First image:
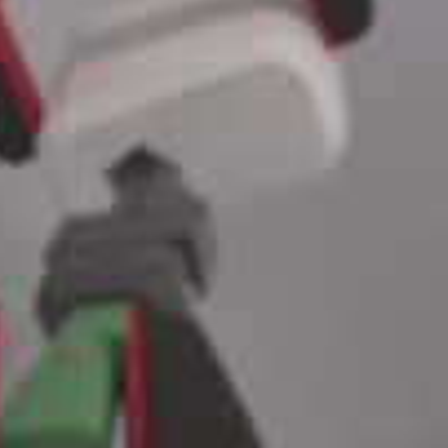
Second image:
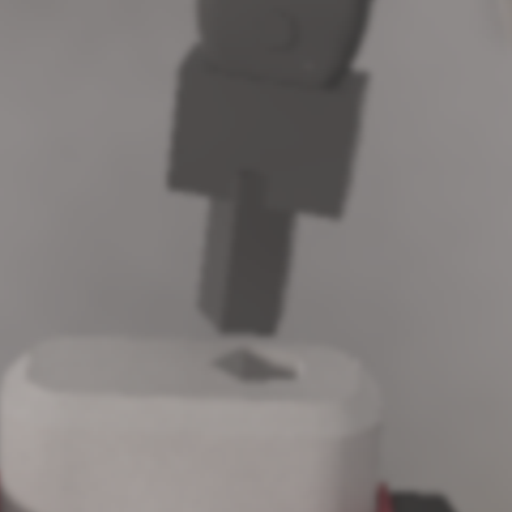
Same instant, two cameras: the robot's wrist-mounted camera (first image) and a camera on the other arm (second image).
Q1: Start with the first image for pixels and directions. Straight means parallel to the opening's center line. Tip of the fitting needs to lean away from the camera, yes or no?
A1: No
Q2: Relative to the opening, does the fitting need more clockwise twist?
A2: No.
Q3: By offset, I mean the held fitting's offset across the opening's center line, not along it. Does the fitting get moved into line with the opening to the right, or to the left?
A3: left
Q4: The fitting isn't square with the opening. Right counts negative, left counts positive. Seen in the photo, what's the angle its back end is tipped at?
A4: 6°
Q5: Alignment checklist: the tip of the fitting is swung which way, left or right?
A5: right
